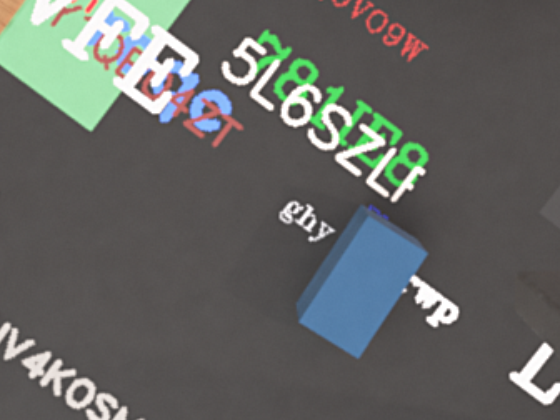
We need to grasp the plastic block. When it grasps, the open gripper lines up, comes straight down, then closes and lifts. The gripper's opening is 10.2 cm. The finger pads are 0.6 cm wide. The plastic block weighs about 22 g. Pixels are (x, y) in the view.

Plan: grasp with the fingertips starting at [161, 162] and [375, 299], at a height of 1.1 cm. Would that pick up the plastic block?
No
